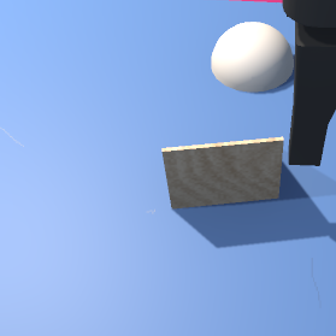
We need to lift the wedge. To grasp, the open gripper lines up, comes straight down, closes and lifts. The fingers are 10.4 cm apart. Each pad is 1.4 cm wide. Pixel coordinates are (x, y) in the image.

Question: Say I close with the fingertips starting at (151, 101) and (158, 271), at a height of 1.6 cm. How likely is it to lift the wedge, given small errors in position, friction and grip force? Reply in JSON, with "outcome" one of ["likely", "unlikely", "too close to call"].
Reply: {"outcome": "too close to call"}
